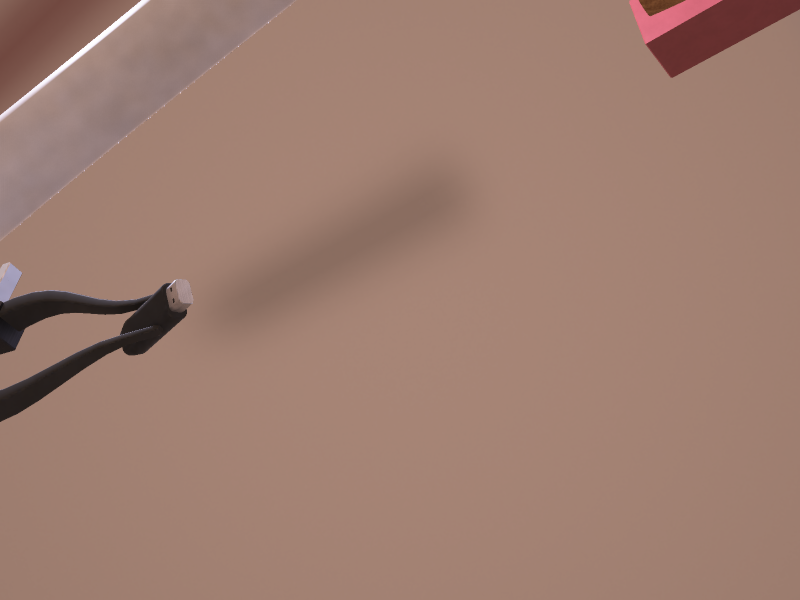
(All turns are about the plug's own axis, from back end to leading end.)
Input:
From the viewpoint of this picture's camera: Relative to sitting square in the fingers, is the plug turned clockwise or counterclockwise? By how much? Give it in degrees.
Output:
Counterclockwise, 28 deg
